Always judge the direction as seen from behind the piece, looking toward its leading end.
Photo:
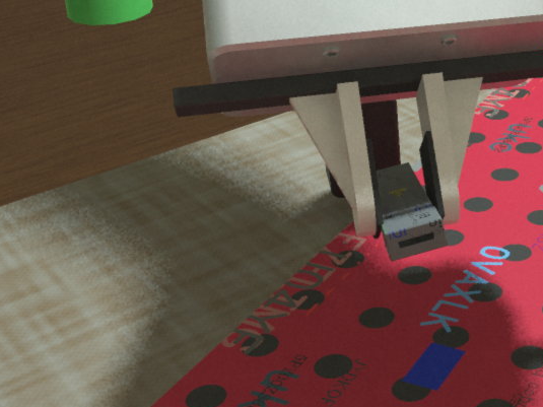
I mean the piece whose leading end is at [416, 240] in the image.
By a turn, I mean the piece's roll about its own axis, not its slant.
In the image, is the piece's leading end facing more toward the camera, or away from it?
Toward
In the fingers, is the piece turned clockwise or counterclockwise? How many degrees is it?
Clockwise, 8.1 degrees
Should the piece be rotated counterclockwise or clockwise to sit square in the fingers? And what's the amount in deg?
Counterclockwise, 8.1 degrees
